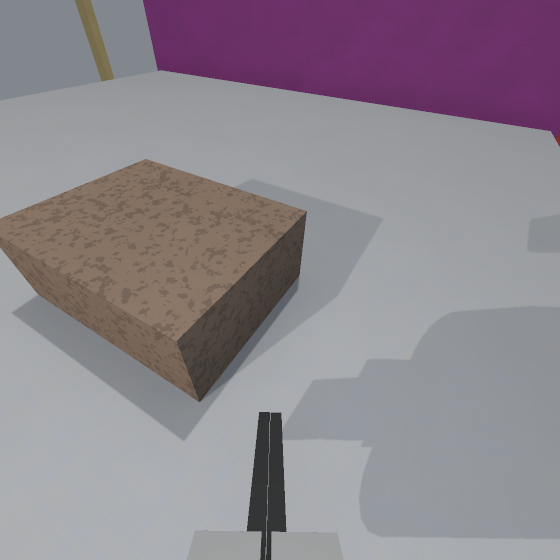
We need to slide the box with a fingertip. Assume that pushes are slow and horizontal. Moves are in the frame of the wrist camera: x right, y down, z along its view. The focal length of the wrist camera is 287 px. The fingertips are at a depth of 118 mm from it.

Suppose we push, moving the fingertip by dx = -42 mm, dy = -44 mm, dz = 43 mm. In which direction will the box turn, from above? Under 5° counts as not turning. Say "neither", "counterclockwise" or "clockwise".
neither

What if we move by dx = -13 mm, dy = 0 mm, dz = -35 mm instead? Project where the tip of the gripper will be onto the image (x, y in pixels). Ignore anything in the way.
(221, 496)

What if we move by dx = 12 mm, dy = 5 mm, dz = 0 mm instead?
(299, 444)

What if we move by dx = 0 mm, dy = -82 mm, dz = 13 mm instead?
(270, 237)

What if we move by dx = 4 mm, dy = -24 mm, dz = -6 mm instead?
(280, 377)

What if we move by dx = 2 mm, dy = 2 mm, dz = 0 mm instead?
(274, 437)

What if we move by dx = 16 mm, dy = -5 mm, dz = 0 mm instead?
(308, 419)
